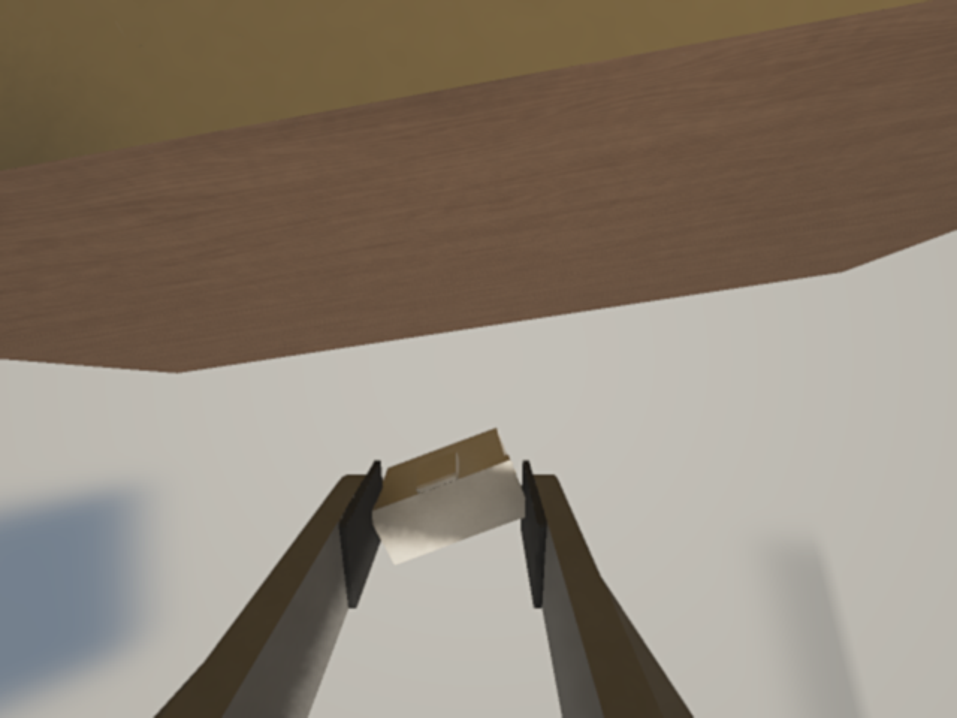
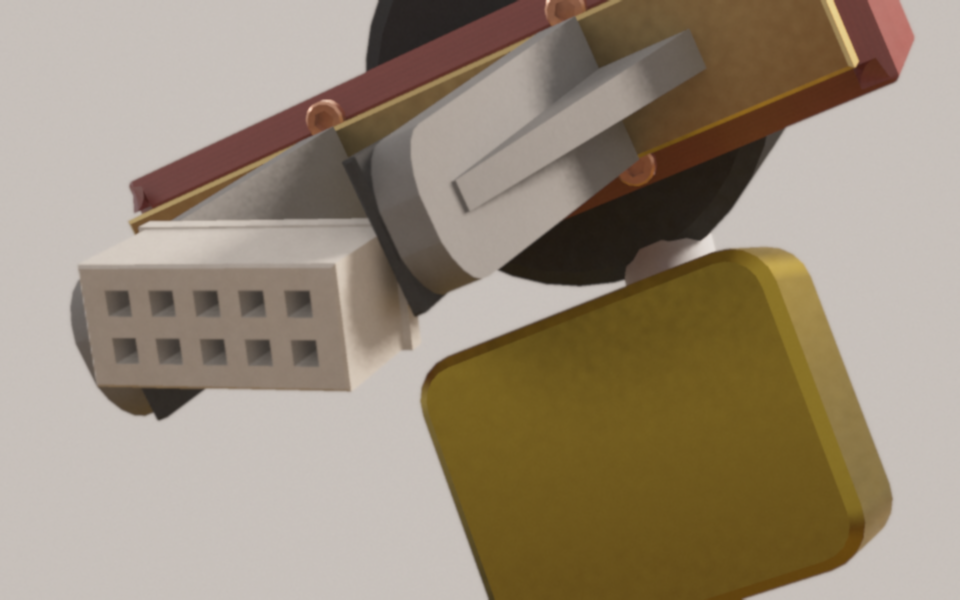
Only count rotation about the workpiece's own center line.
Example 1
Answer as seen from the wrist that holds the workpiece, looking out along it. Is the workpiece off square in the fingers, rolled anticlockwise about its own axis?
Yes
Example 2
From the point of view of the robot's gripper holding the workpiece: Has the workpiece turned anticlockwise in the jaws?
Yes
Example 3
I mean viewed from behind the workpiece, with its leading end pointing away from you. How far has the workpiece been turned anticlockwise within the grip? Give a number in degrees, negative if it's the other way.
20
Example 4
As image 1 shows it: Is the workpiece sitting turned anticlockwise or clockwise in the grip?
Anticlockwise
